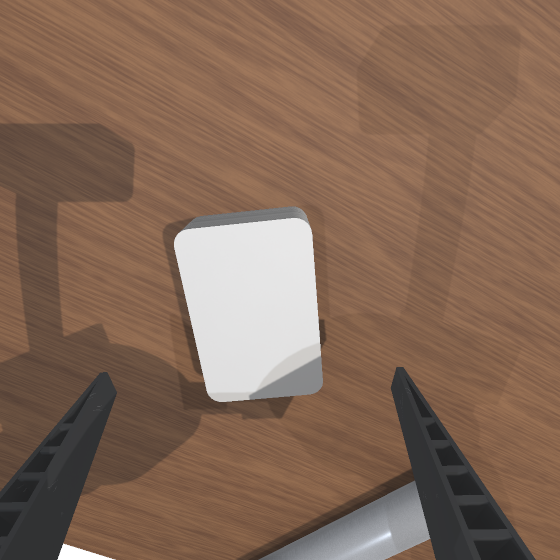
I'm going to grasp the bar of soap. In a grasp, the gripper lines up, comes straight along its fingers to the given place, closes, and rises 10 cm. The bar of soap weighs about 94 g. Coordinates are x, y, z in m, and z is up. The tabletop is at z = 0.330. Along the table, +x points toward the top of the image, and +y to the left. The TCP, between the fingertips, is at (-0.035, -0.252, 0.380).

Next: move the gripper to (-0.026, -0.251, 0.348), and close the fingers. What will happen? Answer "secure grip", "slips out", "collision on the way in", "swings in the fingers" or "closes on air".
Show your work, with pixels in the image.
Open fingertips: (138, 321) and (373, 317)
Their height above the table: 0.018 m
Way in: clear.
The fingers overlap it by 0.010 m from their tips.
Width at the pads: 0.056 m
Once gripped, the pads press on it about 5° from head-on.
Weight: about 94 g
Center of mass: (256, 307)
The pads can hold that.
Answer: secure grip
